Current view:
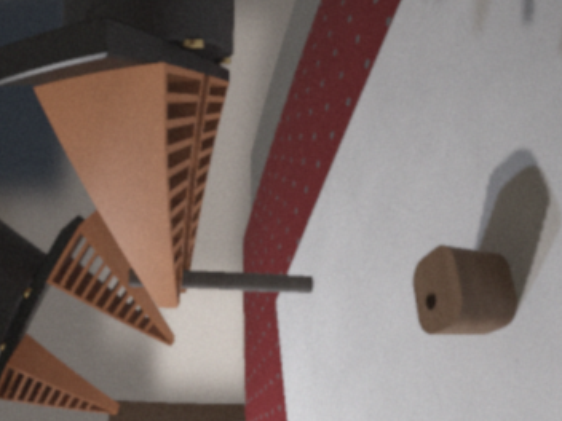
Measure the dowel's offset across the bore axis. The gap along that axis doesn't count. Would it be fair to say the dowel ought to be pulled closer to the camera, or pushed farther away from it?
pulled
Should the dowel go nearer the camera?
Yes
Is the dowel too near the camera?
No
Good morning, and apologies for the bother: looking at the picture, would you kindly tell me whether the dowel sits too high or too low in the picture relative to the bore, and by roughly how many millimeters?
Too high, by 3 mm
